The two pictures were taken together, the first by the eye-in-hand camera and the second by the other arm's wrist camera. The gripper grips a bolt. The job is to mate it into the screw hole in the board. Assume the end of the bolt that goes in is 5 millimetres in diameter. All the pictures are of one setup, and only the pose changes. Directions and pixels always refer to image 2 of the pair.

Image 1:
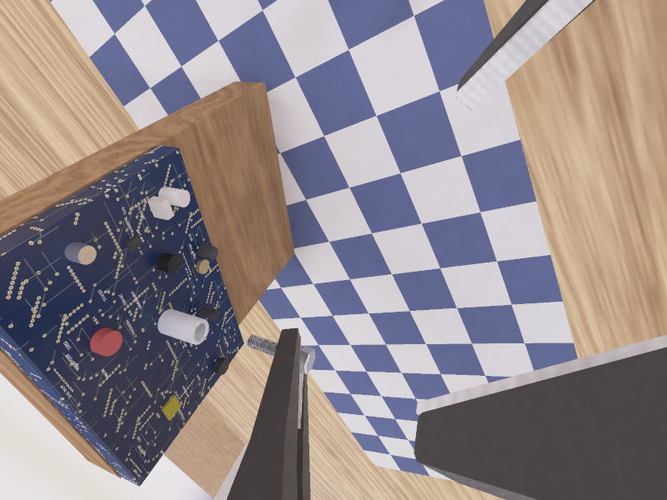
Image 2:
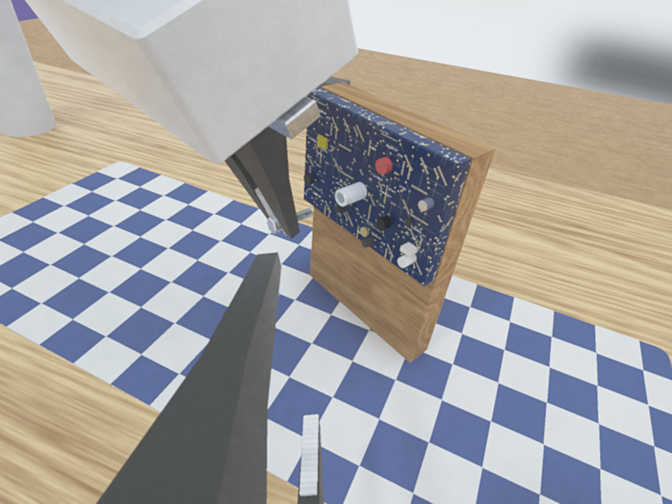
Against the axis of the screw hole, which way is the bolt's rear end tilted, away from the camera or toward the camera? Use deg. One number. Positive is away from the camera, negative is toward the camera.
2
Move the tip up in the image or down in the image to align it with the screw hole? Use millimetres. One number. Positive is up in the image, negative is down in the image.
1
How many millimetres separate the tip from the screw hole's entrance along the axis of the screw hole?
15 mm

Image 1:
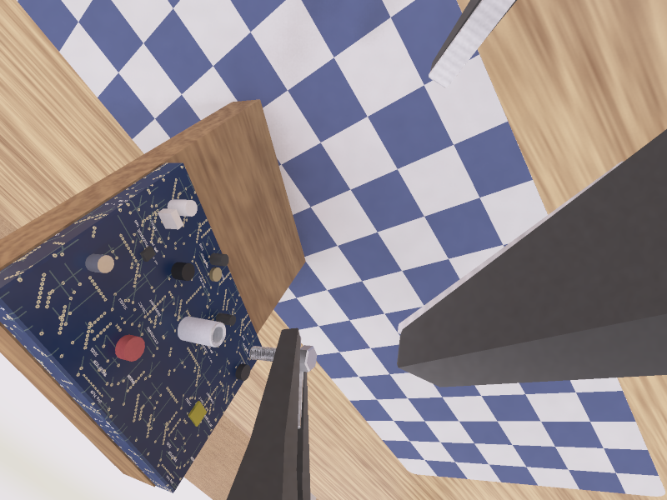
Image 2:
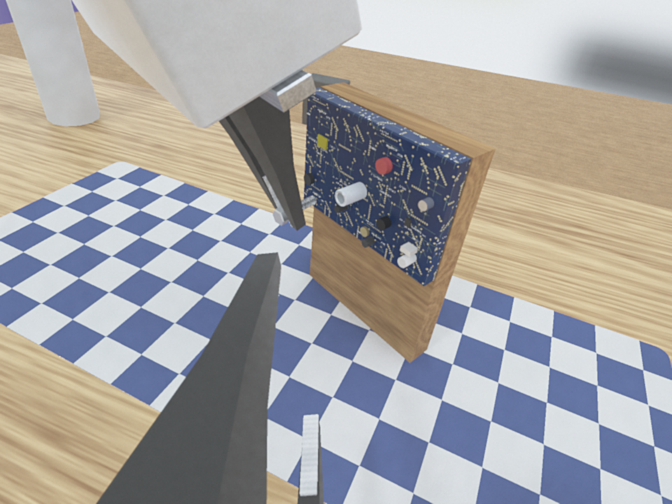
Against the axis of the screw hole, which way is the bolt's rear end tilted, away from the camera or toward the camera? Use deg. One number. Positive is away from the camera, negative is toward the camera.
-3
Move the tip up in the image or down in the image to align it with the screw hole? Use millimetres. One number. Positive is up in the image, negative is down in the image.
-4
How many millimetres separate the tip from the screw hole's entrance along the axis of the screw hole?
12 mm

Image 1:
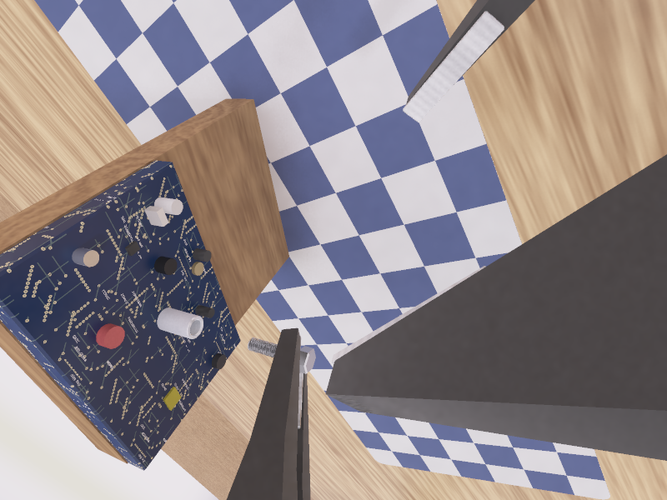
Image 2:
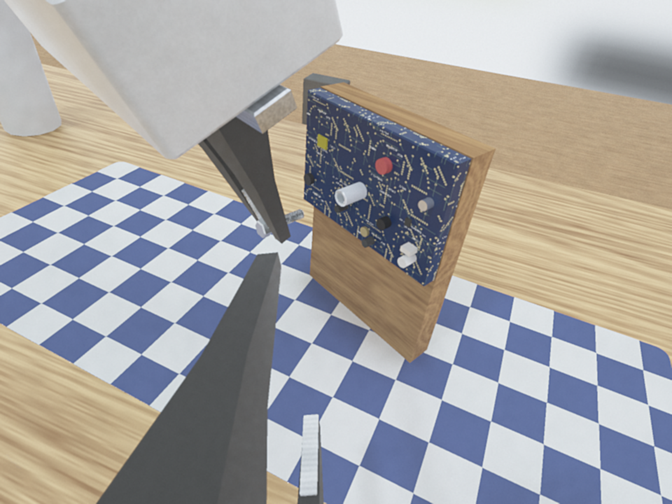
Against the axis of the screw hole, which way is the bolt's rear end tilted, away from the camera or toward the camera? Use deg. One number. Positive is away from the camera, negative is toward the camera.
0
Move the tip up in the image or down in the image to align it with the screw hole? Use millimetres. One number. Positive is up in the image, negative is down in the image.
0
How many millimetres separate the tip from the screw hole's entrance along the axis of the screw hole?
26 mm

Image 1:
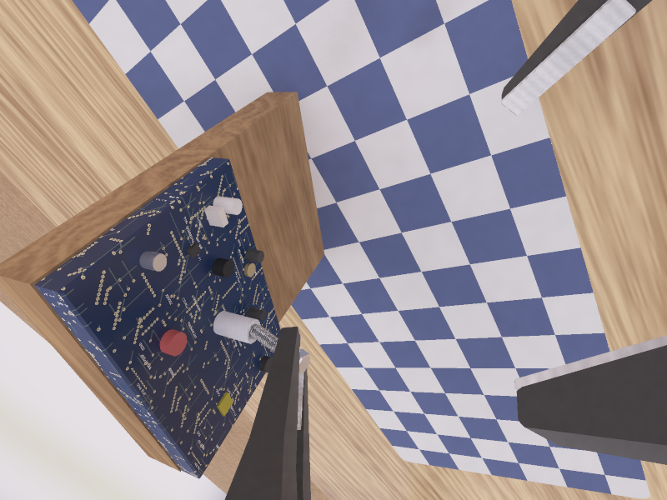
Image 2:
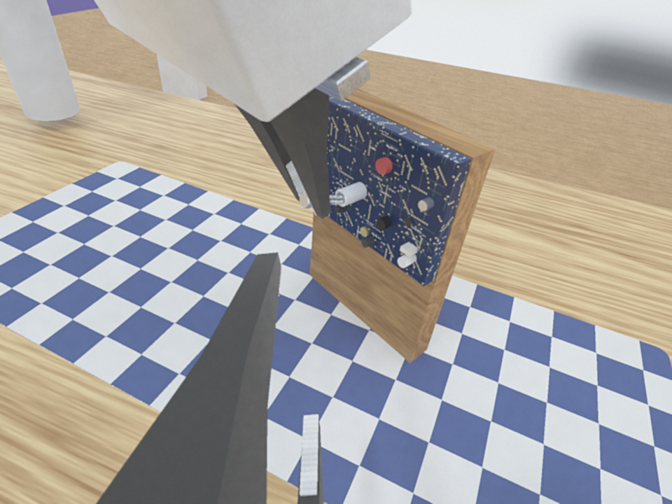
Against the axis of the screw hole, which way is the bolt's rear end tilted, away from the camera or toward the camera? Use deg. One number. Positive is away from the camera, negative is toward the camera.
-7
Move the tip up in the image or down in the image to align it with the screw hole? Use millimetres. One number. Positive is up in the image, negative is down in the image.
1
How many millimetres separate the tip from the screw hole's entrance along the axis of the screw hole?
1 mm

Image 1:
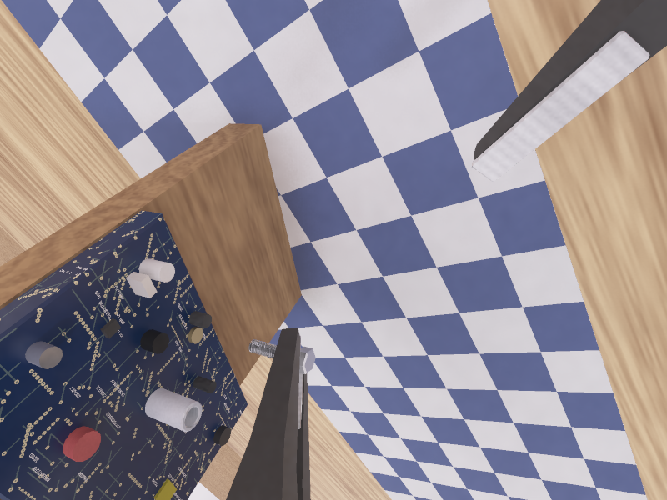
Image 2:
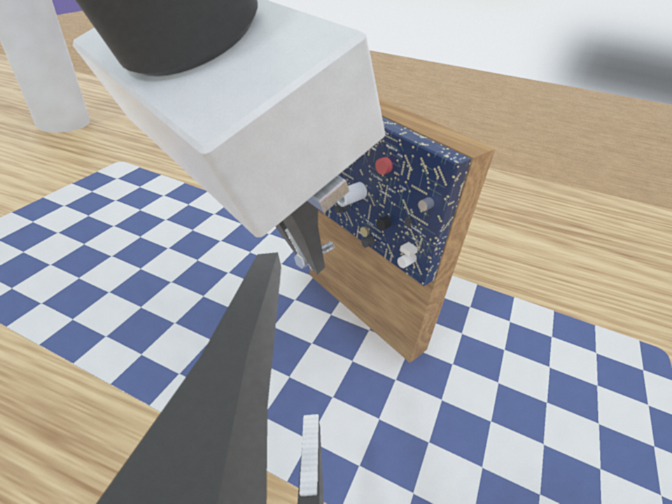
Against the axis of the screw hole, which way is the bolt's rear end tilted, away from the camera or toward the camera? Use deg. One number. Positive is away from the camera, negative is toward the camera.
-3
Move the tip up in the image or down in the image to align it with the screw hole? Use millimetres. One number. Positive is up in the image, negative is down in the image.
22
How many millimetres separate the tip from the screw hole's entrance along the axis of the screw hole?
2 mm
